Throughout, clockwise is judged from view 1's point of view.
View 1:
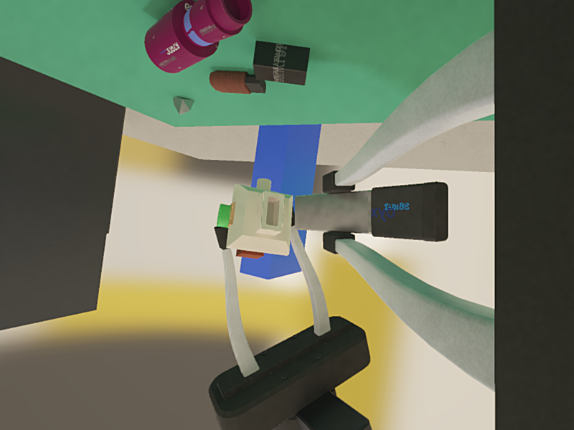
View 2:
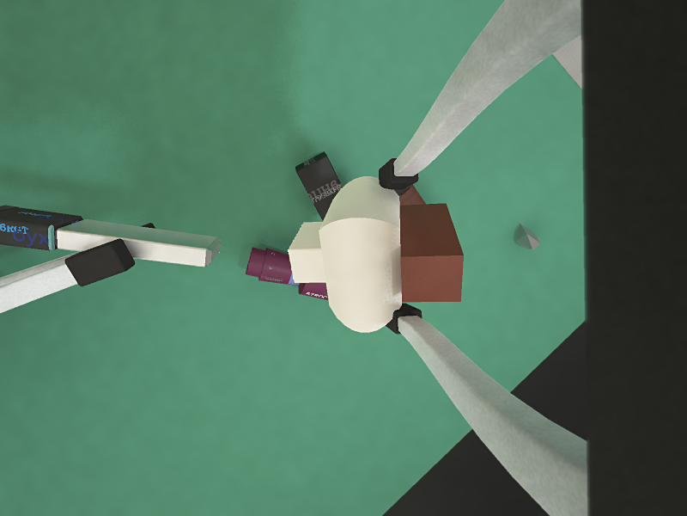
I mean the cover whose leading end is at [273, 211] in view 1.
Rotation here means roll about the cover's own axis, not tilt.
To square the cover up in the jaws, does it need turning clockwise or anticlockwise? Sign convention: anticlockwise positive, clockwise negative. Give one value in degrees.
27
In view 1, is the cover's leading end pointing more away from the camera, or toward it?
toward
